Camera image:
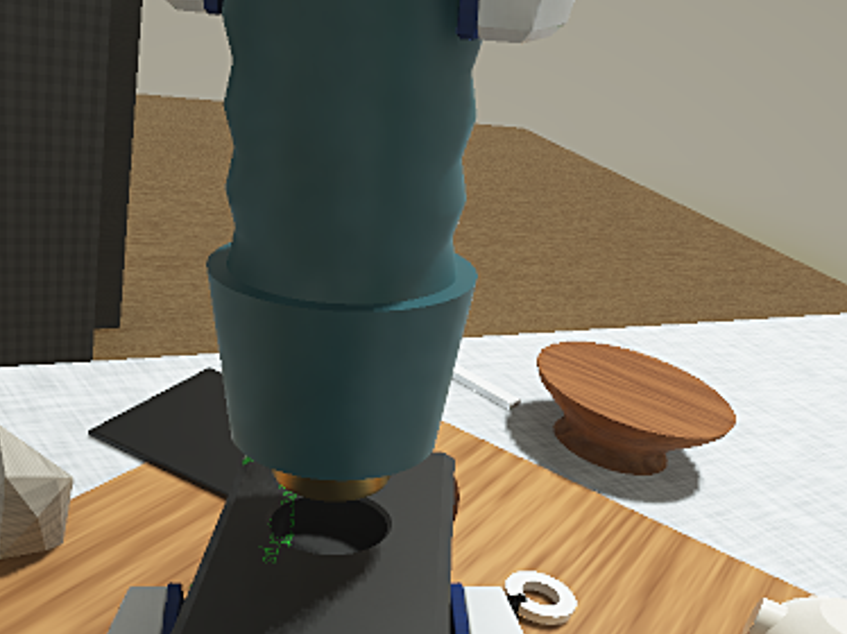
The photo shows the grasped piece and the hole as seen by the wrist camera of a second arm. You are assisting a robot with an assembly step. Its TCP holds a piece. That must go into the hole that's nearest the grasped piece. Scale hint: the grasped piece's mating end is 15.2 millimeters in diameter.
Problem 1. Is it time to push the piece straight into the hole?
Yes. It's lined up and straight, so guide it straight in.

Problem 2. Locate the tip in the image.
(331, 473)

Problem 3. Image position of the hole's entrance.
(328, 520)

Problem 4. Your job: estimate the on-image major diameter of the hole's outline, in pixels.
118 px

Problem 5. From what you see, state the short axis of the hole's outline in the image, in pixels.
60 px

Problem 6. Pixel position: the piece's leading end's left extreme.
(274, 470)

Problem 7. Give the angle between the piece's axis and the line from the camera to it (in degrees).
63 degrees

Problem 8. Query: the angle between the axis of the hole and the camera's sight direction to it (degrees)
59 degrees

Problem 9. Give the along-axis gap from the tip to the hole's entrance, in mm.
6.9 mm

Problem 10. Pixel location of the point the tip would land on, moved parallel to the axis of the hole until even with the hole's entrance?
(329, 520)

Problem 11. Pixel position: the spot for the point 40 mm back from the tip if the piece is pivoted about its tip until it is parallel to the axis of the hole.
(347, 115)
